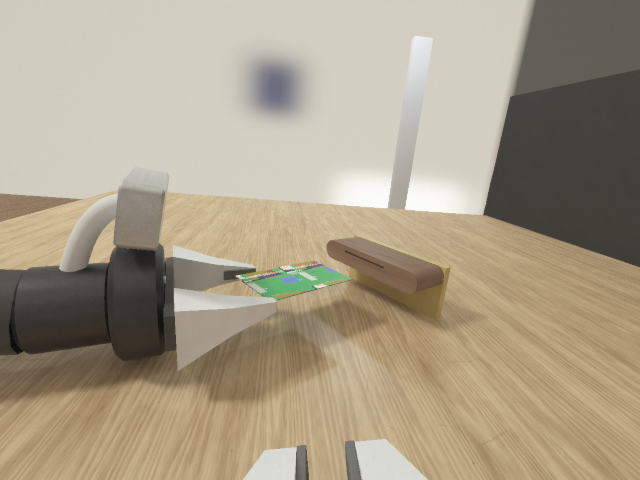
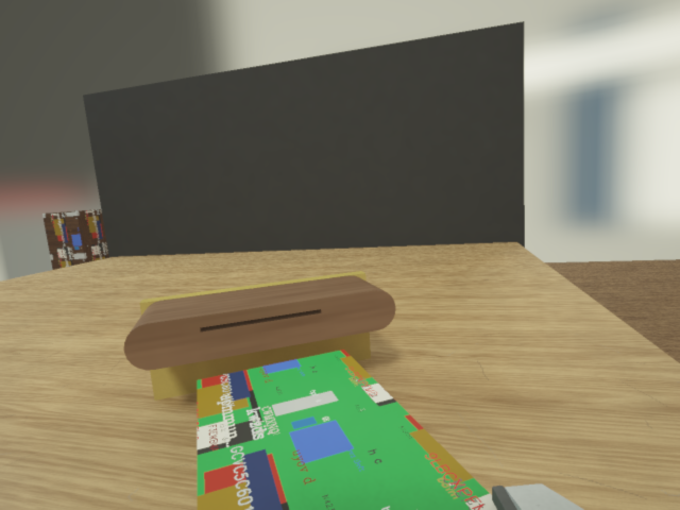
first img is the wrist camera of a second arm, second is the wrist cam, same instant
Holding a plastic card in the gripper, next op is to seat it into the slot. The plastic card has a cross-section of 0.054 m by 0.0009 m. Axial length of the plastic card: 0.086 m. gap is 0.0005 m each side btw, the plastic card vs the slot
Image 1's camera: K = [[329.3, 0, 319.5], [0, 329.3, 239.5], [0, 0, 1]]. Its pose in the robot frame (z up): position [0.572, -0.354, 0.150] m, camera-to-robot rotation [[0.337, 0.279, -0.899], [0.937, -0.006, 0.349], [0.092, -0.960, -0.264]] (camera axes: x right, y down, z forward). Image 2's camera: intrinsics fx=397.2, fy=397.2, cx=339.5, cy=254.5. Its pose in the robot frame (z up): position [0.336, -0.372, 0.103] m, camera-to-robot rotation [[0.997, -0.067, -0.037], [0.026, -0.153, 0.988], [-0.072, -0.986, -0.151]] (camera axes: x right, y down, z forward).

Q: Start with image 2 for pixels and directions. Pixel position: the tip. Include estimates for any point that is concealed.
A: [274, 364]
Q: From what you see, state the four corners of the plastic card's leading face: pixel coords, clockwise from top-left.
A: [201, 379], [340, 350], [340, 352], [201, 381]
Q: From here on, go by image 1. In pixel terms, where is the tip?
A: [332, 269]
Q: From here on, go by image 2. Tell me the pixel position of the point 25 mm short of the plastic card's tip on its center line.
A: [289, 395]
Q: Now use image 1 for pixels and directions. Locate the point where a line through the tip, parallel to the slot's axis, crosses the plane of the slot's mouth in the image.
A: [362, 263]
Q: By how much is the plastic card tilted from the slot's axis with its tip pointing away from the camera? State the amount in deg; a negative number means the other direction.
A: 3
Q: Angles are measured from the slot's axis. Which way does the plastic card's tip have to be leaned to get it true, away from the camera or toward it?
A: Toward
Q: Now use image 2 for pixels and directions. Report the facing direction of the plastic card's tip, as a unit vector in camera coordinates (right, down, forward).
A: [-0.34, -0.12, 0.93]
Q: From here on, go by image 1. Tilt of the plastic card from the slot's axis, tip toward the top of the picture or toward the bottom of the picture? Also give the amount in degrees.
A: 1 degree up
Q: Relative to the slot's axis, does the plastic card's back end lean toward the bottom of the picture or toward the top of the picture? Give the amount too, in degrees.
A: 1 degree down
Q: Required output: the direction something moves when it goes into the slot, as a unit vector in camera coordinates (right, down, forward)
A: [0.79, -0.09, 0.61]
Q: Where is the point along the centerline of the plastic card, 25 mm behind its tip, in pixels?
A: [312, 274]
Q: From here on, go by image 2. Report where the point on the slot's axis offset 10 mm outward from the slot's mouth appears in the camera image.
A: [265, 326]
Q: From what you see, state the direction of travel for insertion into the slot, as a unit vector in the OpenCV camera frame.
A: [-0.29, -0.12, 0.95]
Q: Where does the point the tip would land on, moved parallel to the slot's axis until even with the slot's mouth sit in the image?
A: [263, 331]
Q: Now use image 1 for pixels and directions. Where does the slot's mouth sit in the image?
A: [363, 258]
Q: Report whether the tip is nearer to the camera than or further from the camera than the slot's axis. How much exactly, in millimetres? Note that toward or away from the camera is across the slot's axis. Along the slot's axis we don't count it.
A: 3 mm further
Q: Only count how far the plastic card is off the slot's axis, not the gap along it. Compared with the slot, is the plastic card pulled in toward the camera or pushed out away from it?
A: Pushed out
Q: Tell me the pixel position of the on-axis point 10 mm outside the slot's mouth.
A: [356, 260]
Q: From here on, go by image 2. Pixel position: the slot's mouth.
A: [263, 320]
